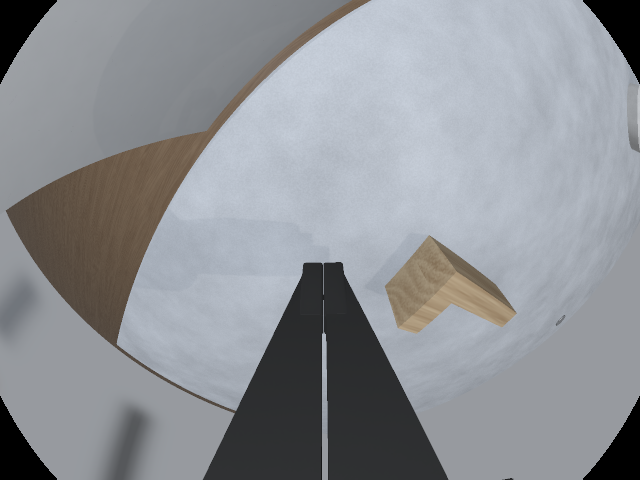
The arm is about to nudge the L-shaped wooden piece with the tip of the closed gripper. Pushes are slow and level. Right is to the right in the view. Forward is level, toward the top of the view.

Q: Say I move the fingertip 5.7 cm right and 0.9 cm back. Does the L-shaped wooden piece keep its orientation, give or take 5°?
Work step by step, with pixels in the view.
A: The push goes from [323, 272] to [424, 282].
In the view, it goes mostly right.
The center of mass is at [462, 289].
The push's line passes through the center of mass.
Pushing right, through the center of mass, slides it with almost no turn.
Answer: Yes.

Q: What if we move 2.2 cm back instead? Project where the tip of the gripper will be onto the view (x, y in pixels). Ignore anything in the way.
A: [322, 303]

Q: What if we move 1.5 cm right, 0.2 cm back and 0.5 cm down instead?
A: [351, 269]

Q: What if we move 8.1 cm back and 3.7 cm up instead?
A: [322, 401]

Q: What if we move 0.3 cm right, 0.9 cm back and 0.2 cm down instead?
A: [329, 283]
